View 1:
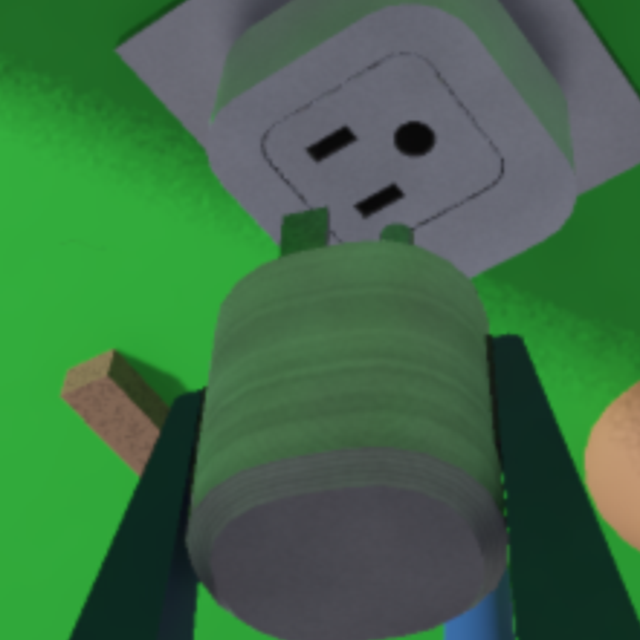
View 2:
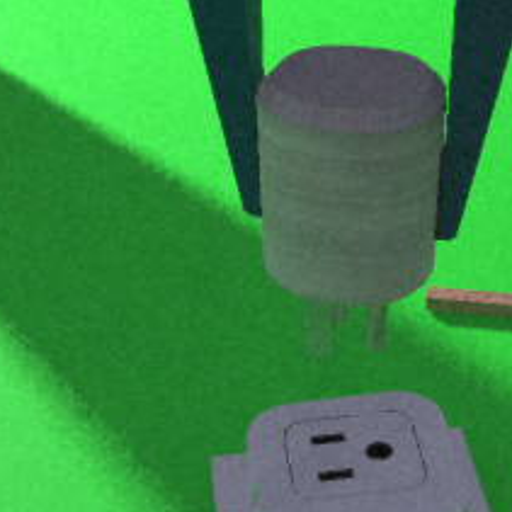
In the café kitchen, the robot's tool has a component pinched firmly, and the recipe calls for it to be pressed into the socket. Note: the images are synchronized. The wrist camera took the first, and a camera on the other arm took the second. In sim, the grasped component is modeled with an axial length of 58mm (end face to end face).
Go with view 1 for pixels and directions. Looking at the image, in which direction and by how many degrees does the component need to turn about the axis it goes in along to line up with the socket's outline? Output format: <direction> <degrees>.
counterclockwise 21.6
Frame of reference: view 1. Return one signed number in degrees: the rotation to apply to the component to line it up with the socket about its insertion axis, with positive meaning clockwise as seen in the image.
-21.6
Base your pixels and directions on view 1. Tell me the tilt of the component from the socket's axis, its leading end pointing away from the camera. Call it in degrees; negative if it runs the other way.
0.4
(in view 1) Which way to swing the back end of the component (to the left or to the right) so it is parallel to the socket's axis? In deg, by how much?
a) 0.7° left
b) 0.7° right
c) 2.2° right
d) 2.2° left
d
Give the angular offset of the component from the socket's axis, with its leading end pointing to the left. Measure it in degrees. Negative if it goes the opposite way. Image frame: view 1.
2.2
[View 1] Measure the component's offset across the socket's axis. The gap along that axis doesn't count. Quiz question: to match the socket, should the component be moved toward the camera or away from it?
Away from it
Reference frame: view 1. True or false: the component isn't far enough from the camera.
True
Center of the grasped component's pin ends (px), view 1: (355,243)
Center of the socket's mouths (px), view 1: (382,157)
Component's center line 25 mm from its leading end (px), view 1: (352,363)
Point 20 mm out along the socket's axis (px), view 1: (377,235)
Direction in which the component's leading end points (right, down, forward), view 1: [0.02, -0.65, 0.76]
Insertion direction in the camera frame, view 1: [0.06, -0.65, 0.76]
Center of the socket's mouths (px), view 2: (353,454)
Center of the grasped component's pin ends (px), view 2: (348,342)
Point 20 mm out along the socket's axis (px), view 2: (351,384)
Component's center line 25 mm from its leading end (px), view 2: (349,239)
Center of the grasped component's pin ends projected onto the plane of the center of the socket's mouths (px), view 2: (351,440)
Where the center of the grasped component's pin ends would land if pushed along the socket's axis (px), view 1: (364,134)
